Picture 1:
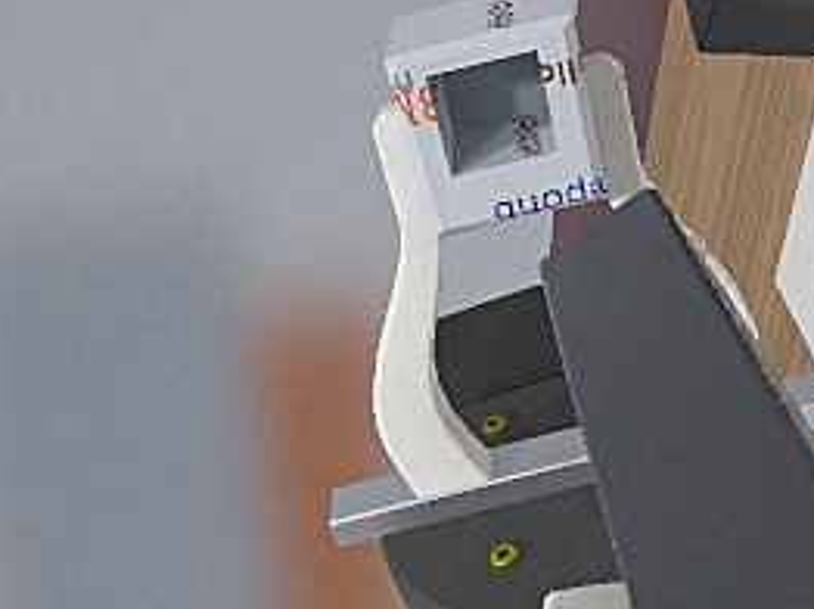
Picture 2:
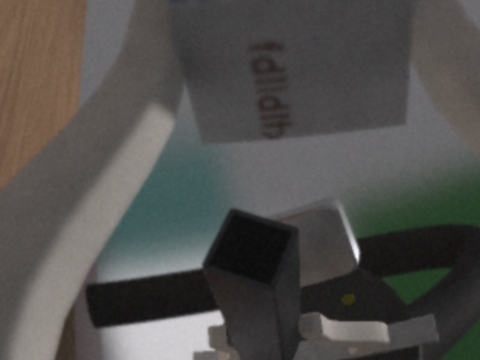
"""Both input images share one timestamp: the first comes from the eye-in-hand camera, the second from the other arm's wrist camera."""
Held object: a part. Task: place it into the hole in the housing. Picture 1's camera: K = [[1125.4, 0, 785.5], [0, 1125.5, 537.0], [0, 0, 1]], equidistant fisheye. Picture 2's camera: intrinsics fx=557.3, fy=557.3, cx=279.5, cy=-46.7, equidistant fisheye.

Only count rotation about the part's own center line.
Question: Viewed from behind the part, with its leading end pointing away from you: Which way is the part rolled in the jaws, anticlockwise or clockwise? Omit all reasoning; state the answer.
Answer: anticlockwise
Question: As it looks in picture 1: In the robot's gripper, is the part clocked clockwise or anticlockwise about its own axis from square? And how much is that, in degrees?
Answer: 24° anticlockwise
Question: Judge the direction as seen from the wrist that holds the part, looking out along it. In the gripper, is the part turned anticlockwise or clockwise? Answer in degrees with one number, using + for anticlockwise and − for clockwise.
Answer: 24
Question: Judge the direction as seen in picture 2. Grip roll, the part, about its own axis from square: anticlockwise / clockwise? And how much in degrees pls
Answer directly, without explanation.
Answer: 24° clockwise
